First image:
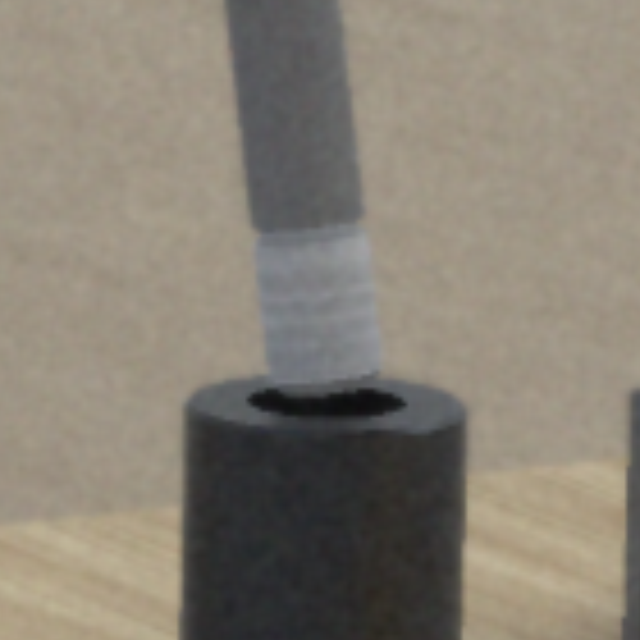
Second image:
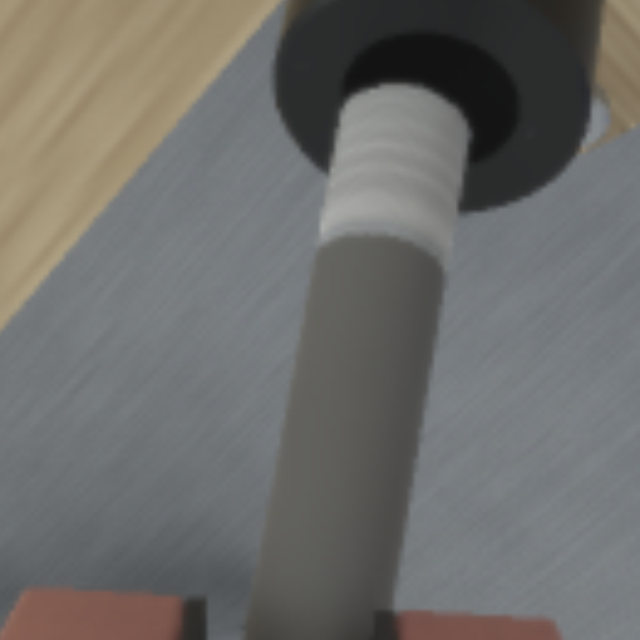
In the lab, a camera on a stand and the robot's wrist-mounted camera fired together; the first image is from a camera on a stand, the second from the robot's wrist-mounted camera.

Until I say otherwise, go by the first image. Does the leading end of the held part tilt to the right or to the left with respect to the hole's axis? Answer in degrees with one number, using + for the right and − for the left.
7.9
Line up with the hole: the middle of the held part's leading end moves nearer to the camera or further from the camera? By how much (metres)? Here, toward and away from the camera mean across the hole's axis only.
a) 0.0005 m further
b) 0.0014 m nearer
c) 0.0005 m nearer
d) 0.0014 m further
b
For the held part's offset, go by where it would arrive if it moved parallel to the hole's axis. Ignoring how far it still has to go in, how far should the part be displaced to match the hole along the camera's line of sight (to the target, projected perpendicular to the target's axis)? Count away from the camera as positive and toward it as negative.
-1.4 mm
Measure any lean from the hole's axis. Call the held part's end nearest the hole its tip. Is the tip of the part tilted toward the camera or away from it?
toward
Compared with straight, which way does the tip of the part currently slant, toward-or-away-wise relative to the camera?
Toward the camera
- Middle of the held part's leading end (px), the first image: (327, 388)
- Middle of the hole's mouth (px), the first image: (326, 401)
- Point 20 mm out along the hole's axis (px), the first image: (333, 108)
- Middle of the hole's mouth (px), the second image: (430, 102)
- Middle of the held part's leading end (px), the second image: (407, 114)
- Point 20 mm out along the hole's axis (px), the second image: (388, 354)
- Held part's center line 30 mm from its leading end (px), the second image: (330, 555)
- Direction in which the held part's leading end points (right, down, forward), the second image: [0.15, -0.91, 0.38]
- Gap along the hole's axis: 0.0006 m
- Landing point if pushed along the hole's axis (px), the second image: (408, 108)
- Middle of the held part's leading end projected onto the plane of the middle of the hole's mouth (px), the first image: (327, 397)
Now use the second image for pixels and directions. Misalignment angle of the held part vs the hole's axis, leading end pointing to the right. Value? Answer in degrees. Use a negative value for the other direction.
0.1
